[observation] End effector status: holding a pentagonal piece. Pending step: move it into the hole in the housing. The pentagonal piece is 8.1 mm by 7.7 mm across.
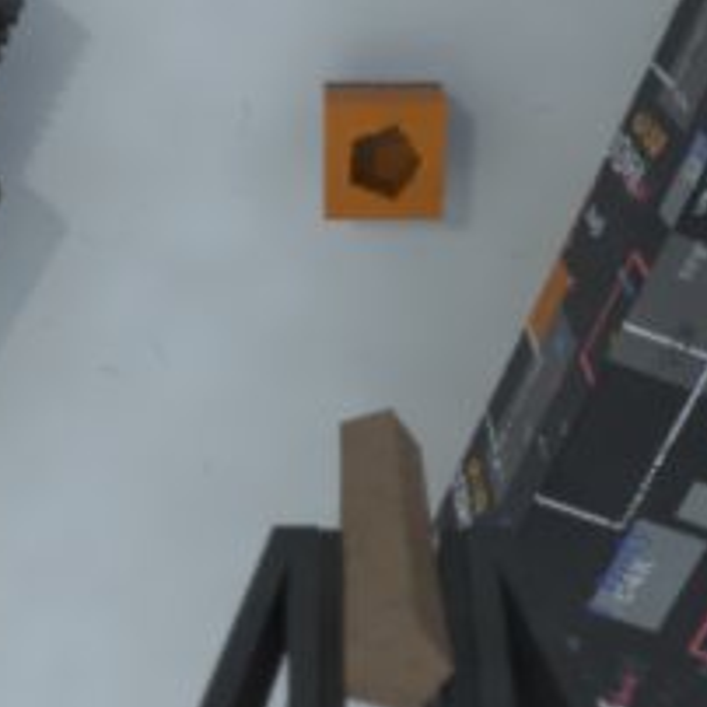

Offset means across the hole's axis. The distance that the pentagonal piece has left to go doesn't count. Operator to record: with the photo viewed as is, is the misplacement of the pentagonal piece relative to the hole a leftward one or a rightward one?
Leftward

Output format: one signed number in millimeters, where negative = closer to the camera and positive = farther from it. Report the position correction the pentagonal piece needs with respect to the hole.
-8.9

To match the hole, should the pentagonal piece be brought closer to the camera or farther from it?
Closer
